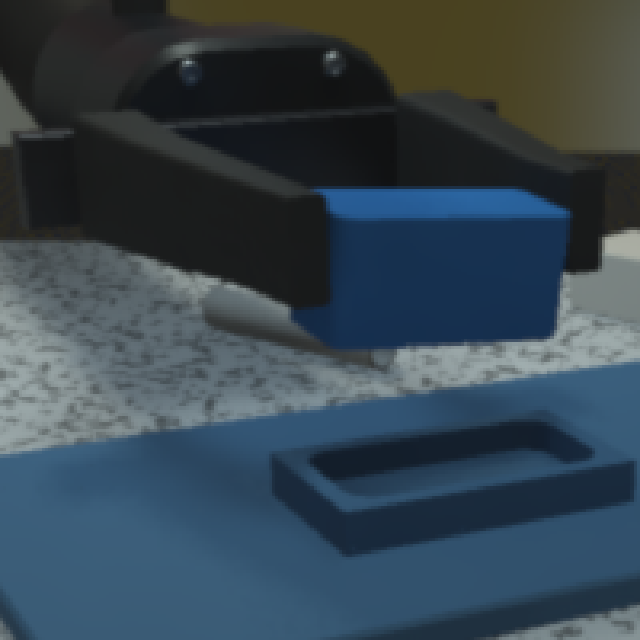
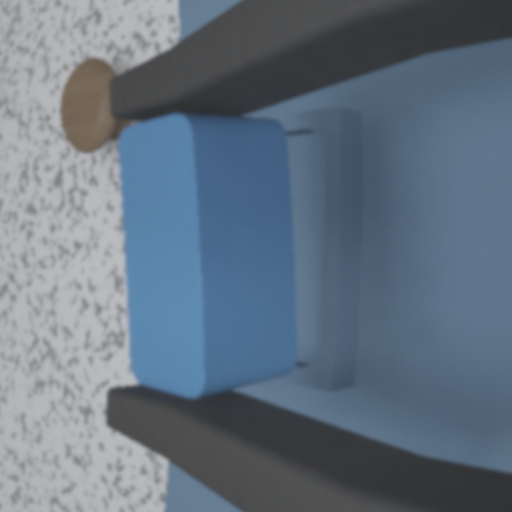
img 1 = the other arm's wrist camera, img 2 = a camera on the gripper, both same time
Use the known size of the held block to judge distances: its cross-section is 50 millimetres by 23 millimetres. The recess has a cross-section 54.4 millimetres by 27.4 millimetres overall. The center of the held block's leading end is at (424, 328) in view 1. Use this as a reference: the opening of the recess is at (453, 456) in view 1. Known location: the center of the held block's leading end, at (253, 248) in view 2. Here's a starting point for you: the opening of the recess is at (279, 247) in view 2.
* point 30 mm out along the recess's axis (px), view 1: (453, 303)
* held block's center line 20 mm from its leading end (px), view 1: (433, 223)
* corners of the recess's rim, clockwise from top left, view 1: (297, 455), (538, 416), (607, 456), (356, 501)
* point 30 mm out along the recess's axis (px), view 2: (185, 245)
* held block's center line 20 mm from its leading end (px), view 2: (176, 255)
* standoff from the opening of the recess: 22 mm
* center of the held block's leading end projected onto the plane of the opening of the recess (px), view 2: (320, 249)
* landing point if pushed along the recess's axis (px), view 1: (425, 437)

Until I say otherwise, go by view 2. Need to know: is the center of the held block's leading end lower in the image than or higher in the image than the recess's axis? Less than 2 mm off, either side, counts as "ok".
ok

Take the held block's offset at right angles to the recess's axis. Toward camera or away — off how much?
12 mm toward the camera.

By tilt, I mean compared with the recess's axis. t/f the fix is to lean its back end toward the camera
true

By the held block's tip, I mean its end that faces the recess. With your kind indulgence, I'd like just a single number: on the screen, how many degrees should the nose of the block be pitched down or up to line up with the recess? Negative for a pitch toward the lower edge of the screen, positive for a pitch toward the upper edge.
-5°

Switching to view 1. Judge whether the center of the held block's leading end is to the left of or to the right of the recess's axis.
left

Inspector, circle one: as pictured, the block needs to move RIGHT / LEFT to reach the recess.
Right
